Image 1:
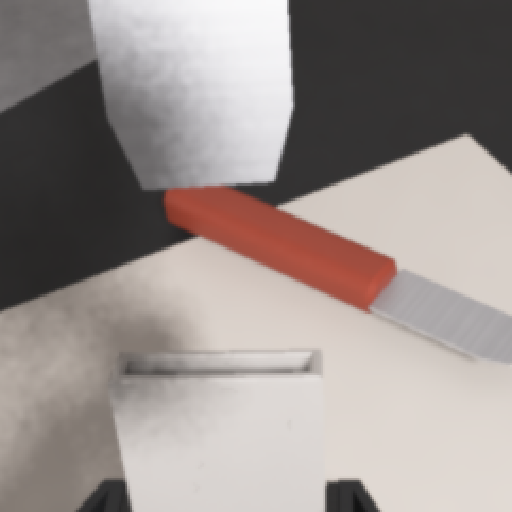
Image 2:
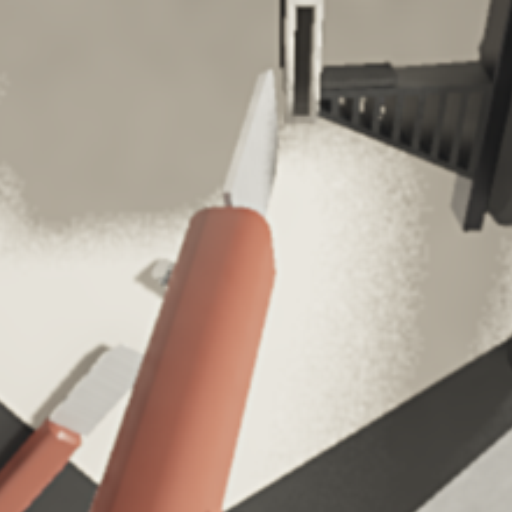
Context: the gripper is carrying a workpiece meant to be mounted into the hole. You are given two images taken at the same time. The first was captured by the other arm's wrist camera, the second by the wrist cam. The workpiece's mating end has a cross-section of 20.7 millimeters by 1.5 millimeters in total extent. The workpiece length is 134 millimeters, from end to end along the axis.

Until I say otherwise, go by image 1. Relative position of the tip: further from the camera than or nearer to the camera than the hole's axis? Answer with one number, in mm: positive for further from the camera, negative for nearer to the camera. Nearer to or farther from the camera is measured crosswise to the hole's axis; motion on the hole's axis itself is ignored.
5.9

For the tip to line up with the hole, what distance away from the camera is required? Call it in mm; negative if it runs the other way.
-5.9

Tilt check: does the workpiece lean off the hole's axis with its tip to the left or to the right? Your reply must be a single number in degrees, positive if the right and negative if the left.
1

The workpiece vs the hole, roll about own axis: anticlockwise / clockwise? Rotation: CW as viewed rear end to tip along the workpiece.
anticlockwise

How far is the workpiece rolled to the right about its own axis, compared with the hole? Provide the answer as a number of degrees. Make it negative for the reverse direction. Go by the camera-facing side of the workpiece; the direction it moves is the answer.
6

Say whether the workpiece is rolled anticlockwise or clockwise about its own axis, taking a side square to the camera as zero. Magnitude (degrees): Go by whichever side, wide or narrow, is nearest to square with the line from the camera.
clockwise, 1°

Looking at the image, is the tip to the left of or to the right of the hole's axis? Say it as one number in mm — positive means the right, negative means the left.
1.1

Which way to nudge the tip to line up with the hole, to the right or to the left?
left

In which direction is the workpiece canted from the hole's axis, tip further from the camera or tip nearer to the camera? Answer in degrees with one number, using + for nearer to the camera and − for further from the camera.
8

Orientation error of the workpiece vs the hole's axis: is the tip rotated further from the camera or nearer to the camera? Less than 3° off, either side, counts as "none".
nearer
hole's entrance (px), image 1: (217,363)
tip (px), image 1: (209,185)
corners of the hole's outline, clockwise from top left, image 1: (127,357), (309,353), (309,370), (122,373)
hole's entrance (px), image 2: (302,64)
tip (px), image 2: (274,107)
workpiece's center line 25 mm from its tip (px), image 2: (255,173)
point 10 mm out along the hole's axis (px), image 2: (302,85)
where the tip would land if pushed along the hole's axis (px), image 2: (275,62)
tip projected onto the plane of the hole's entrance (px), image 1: (224,340)

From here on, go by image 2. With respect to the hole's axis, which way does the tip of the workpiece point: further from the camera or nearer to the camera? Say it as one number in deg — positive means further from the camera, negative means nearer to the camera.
-2

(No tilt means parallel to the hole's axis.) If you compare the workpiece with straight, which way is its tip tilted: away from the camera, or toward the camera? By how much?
Toward the camera, 2 degrees
